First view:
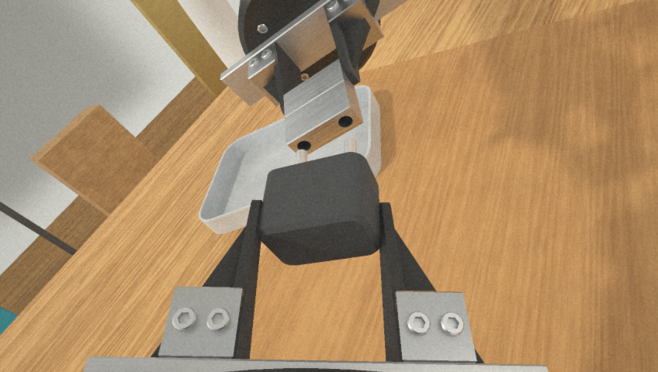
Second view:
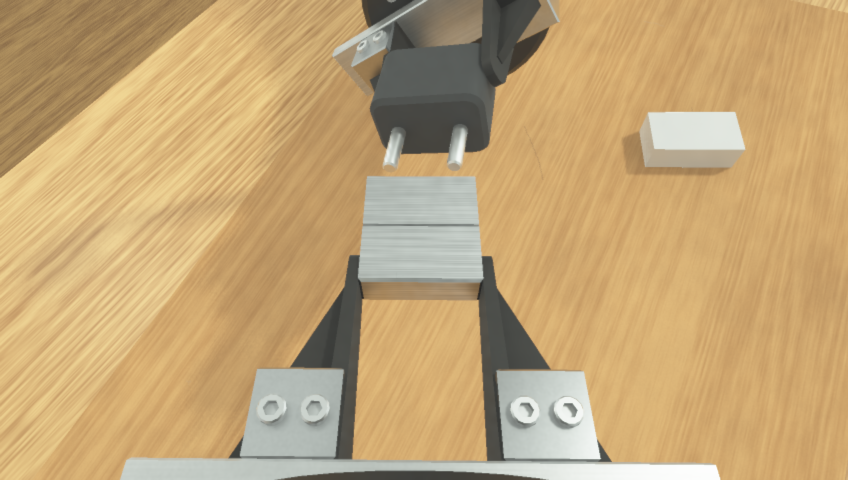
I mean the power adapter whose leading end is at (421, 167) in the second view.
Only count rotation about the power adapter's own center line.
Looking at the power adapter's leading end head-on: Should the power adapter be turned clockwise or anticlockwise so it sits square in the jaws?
anticlockwise
